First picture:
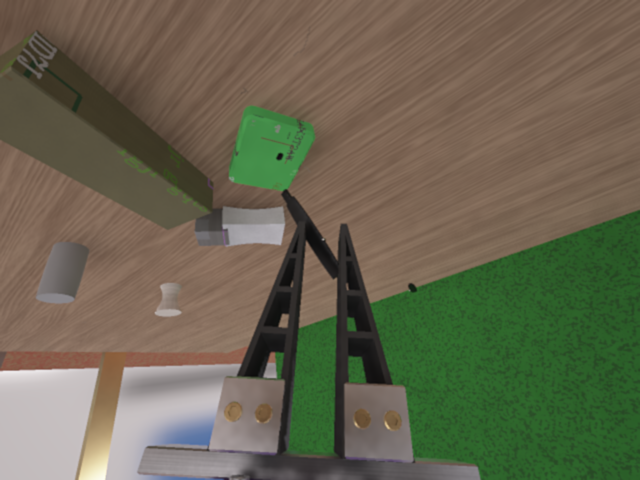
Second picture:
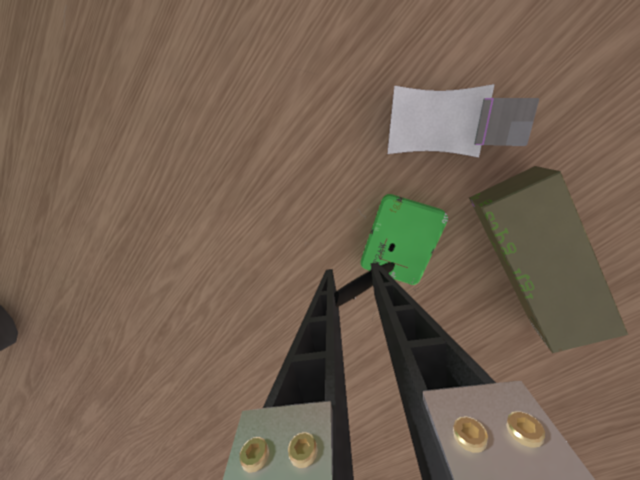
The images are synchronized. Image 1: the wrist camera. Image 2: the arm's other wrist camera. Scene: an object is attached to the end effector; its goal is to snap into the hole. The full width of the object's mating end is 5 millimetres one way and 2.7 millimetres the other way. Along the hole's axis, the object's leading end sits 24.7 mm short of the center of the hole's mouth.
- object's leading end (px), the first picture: [284, 192]
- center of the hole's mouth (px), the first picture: [279, 156]
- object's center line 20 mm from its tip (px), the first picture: [305, 224]
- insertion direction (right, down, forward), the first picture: [-0.16, -0.86, 0.49]
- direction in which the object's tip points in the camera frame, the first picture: [-0.53, -0.81, 0.25]
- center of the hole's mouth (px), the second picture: [391, 247]
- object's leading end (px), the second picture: [391, 266]
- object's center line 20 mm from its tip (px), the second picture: [372, 277]
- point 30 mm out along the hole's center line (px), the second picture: [391, 270]
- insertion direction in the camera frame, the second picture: [0.23, -0.34, 0.91]
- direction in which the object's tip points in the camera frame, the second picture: [0.62, -0.17, 0.77]
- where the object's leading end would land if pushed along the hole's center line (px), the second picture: [391, 247]
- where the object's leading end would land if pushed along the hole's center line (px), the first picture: [279, 156]

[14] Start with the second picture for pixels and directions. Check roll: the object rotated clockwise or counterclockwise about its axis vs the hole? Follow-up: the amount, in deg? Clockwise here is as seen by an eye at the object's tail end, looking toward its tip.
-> Hard to tell from this view: somewhere between 26.0° clockwise and 3.0° counterclockwise. A closer look or another angle would help.

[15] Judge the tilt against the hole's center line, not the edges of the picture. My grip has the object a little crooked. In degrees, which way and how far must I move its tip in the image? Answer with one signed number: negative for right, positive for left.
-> 24.1°

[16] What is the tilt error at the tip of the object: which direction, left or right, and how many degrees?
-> Right, 24.1°

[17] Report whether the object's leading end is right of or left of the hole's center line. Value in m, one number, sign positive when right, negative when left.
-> 0.0000

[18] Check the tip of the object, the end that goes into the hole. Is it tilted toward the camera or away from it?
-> Away from it

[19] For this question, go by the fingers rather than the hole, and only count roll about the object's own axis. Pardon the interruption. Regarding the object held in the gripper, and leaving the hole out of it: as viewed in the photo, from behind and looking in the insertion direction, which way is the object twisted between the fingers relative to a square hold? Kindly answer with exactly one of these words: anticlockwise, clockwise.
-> clockwise

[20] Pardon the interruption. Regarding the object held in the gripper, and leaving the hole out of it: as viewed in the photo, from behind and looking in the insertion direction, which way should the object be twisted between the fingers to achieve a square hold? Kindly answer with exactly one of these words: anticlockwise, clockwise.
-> anticlockwise
